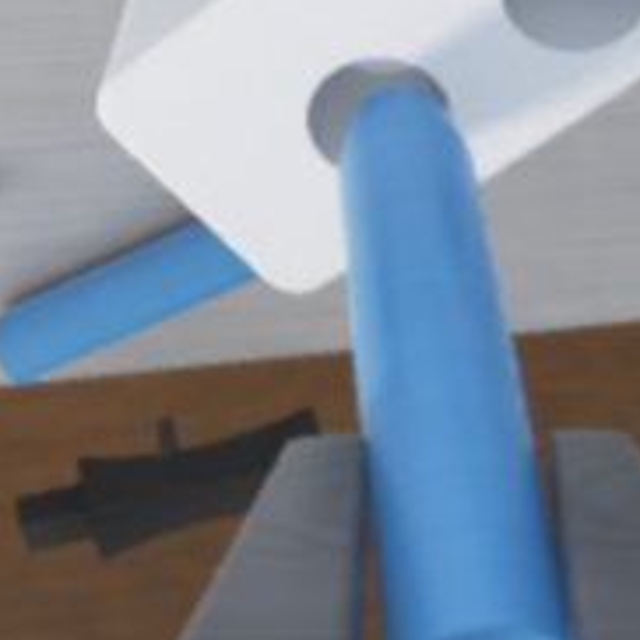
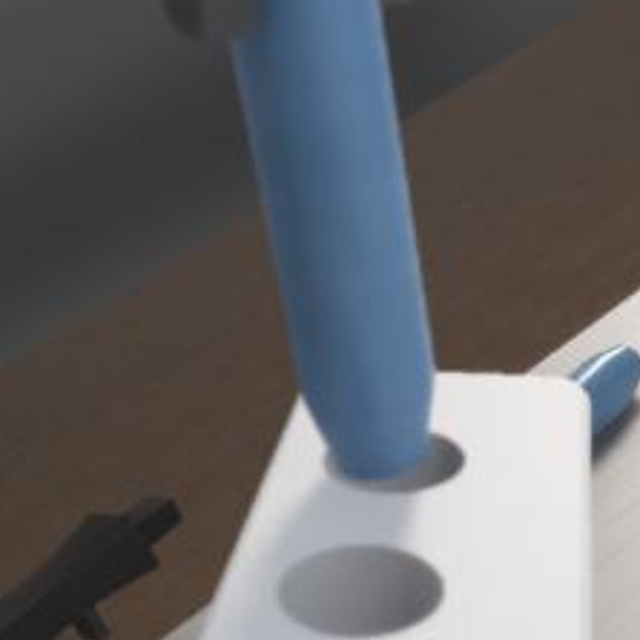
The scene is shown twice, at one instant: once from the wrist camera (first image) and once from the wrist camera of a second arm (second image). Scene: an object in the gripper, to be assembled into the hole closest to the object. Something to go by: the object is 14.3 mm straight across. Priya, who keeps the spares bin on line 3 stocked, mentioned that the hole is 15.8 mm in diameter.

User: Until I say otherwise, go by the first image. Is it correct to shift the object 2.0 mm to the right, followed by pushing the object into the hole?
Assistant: No. That move goes the wrong way. Swing the object's tail end 6° to the left and 5° nearer to the camera, pivoting on its tip. Shift the object 2.0 mm to the left. Then guide it straight in.
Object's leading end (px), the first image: (398, 124)
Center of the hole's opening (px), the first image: (379, 120)
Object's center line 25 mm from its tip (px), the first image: (422, 282)
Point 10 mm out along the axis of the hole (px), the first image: (377, 172)
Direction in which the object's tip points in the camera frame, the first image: [-0.09, -0.62, 0.78]
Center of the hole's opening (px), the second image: (394, 458)
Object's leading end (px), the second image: (381, 458)
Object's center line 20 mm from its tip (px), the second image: (351, 287)
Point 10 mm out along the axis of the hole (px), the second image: (393, 375)
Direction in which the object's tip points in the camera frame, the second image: [0.16, 0.88, 0.45]
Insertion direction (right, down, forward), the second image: [0.02, 0.89, 0.46]
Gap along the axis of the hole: 0.8 mm
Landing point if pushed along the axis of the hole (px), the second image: (381, 465)
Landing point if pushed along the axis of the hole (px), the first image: (398, 120)
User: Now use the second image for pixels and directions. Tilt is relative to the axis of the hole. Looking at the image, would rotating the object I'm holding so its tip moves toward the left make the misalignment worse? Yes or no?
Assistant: No
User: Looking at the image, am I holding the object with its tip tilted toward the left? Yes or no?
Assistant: No
